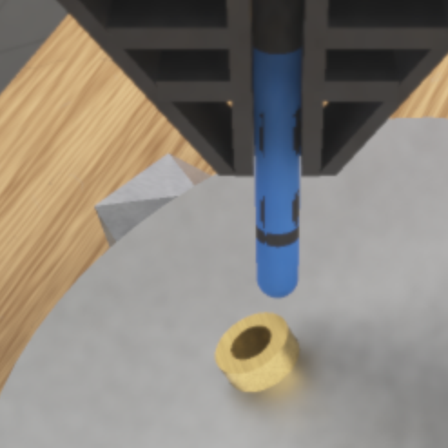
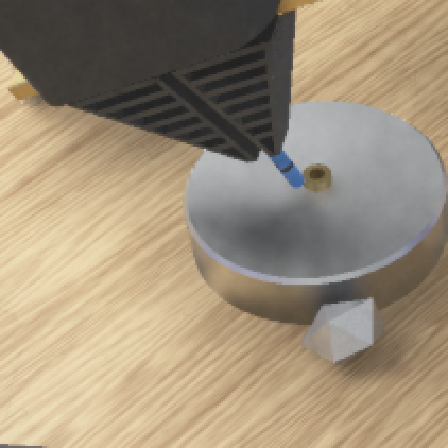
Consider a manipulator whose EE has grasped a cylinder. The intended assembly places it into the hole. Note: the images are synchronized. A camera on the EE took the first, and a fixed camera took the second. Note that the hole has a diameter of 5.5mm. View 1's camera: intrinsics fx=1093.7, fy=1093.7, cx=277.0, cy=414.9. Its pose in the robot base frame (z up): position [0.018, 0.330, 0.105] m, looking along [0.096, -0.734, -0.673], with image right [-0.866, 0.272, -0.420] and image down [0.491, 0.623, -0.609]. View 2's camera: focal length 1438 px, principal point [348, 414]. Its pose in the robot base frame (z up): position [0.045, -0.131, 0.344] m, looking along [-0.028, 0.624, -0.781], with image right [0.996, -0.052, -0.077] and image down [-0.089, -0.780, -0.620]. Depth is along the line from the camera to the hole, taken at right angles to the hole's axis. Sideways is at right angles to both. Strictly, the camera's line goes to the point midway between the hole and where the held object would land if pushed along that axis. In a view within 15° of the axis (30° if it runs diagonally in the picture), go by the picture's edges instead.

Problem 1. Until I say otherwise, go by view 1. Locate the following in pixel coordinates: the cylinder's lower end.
[277, 293]

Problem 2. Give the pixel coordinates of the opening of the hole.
[251, 342]

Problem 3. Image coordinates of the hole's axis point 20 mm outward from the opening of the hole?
[170, 221]

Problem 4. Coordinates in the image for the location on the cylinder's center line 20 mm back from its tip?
[277, 147]

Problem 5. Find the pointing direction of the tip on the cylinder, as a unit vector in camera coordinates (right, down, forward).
[0.00, 0.73, 0.68]

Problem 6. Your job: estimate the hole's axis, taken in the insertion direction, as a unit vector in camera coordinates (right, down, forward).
[0.42, 0.61, 0.67]

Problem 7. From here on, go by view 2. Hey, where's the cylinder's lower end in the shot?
[300, 185]

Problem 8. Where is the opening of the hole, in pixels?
[316, 173]

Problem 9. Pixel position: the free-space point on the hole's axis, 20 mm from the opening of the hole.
[310, 126]

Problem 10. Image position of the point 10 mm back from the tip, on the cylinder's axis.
[284, 164]

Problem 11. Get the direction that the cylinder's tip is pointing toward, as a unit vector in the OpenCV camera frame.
[0.49, 0.56, 0.66]

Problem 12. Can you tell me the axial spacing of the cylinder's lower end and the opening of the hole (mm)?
0

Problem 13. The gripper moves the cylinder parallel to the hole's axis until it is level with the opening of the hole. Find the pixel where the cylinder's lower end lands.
[300, 186]

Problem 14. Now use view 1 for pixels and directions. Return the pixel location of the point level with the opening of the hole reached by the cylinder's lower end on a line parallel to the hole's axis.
[278, 296]

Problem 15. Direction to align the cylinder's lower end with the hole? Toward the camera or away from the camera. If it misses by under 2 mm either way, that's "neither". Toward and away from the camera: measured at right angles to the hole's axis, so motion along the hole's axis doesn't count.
toward

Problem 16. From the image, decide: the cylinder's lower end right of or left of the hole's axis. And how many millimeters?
6 mm right

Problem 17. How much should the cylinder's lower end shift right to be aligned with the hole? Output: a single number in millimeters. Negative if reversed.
-6

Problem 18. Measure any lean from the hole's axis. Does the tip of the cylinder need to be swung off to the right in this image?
Yes.

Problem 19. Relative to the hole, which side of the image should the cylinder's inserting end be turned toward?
Right
